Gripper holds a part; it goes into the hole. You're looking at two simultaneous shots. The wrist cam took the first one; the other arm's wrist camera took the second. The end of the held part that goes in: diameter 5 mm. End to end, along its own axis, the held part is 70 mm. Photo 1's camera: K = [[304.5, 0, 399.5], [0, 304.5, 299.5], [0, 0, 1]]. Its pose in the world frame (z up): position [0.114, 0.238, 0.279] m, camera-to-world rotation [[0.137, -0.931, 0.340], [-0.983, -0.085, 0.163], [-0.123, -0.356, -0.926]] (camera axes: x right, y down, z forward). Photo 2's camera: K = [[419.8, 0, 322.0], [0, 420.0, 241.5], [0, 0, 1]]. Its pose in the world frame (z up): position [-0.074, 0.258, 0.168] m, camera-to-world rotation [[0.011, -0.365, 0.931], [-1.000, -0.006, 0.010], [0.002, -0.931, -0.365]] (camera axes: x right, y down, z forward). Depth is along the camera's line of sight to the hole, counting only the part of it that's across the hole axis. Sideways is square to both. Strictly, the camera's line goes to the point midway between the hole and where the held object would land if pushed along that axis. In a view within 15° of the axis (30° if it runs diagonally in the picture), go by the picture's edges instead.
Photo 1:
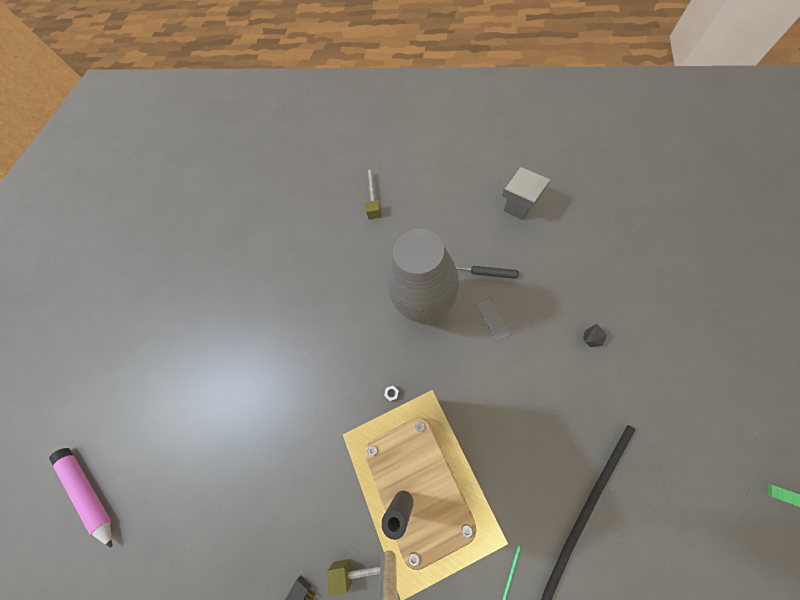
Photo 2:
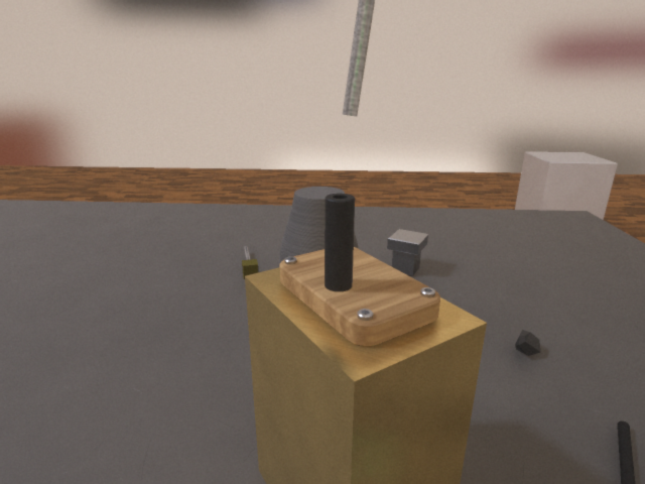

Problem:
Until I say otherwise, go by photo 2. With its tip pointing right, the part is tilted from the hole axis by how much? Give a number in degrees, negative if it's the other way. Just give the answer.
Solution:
-7
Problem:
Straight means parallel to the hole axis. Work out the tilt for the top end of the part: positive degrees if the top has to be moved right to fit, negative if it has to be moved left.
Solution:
-7°
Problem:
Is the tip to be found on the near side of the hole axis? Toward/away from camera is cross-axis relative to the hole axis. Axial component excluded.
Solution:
Yes
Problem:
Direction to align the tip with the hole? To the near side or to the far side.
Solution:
Far side
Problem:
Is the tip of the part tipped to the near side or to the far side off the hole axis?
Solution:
Near side
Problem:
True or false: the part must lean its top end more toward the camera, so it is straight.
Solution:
True
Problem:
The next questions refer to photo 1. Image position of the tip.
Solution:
(388, 559)
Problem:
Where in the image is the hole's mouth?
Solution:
(393, 524)
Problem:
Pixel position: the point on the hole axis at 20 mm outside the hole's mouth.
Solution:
(385, 542)
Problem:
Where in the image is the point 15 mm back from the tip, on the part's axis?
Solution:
(388, 579)
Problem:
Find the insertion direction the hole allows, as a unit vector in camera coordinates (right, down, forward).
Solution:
[0.12, 0.36, 0.93]
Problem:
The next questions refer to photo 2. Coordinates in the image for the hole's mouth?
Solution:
(339, 196)
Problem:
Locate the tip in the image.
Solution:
(349, 115)
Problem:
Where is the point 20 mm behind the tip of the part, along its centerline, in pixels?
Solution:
(359, 49)
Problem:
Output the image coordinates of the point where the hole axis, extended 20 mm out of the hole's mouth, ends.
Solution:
(340, 139)
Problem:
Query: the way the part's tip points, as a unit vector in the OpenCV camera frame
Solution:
[-0.14, 0.95, 0.30]
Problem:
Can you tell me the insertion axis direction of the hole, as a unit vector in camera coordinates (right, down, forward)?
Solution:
[0.00, 0.93, 0.36]
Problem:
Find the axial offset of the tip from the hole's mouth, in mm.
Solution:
27.8
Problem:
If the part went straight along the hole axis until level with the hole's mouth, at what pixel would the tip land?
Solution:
(347, 198)
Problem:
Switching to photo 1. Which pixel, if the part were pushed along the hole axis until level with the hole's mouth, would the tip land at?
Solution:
(399, 530)
